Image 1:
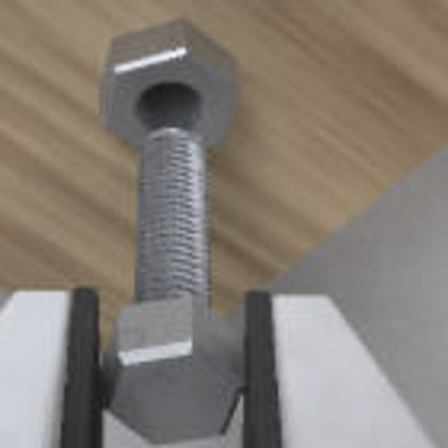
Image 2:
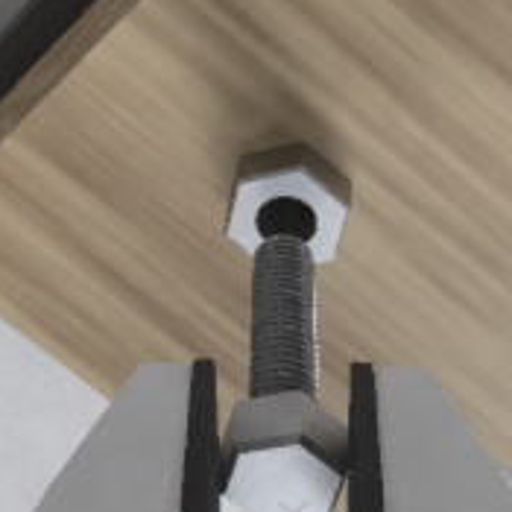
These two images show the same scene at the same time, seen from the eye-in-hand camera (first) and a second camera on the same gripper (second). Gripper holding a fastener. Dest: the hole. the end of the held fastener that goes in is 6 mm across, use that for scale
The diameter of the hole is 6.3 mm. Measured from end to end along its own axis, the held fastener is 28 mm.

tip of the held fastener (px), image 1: (172, 153)
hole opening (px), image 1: (169, 109)
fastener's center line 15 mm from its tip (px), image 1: (172, 272)
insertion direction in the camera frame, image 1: [0.02, -0.50, 0.87]
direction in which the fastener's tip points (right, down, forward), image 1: [0.08, -0.46, 0.88]
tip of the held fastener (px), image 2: (283, 258)
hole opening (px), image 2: (286, 222)
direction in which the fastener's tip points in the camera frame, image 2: [0.08, -0.46, 0.88]
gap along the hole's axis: 6.1 mm
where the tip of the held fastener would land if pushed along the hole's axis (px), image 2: (286, 221)
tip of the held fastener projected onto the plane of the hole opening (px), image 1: (169, 109)
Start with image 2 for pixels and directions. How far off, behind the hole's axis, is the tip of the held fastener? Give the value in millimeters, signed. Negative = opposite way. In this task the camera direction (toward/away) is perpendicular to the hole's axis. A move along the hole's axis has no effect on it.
-0.1
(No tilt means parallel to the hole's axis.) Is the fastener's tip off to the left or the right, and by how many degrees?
The left, 3°
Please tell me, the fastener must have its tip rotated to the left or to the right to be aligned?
To the right.
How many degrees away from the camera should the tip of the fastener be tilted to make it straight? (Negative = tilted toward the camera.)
2°
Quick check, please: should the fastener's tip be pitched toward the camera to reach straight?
No
